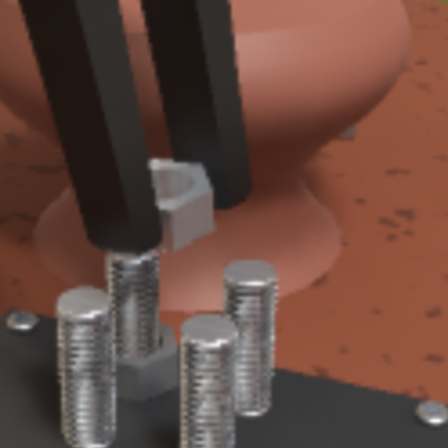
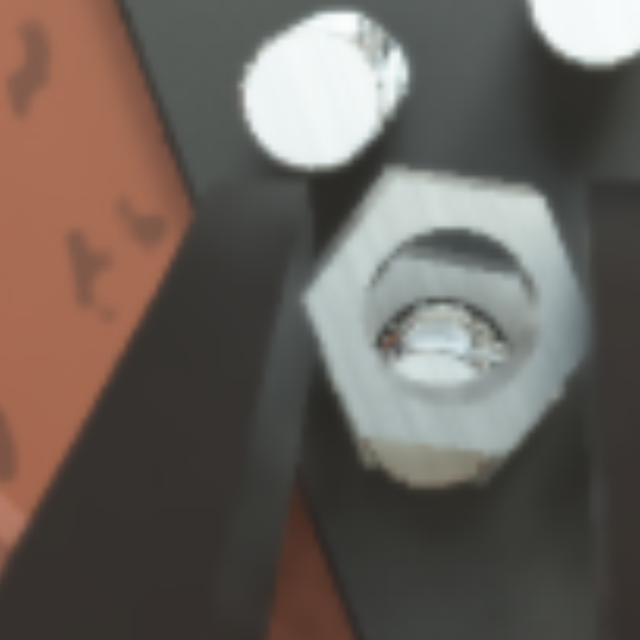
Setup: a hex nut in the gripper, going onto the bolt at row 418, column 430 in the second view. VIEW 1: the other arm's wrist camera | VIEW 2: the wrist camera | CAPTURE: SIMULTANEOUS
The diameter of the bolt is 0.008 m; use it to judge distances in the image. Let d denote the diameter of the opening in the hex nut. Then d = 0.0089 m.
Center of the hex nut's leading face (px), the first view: [165, 225]
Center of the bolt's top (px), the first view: [132, 248]
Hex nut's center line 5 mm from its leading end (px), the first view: [162, 195]
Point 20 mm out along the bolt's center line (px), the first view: [130, 123]
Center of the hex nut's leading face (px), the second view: [442, 299]
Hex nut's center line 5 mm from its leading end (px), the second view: [449, 312]
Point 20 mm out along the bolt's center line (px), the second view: [412, 493]
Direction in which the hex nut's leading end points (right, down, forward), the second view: [-0.10, -0.13, 0.99]
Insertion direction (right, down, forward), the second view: [0.01, -0.13, 0.99]
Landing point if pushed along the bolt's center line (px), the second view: [447, 282]
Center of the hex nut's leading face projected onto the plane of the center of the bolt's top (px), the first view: [165, 266]
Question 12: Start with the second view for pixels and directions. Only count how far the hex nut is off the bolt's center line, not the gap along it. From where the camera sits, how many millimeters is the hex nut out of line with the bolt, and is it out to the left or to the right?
1 mm, to the right
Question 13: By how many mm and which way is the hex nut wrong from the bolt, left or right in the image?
1 mm right
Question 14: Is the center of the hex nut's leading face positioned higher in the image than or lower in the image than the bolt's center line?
Higher
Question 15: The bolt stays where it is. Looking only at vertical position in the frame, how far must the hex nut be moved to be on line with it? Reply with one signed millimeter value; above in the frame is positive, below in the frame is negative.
-7 mm
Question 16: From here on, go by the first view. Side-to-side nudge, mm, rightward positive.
-5 mm
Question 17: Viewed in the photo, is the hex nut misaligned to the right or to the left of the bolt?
Right
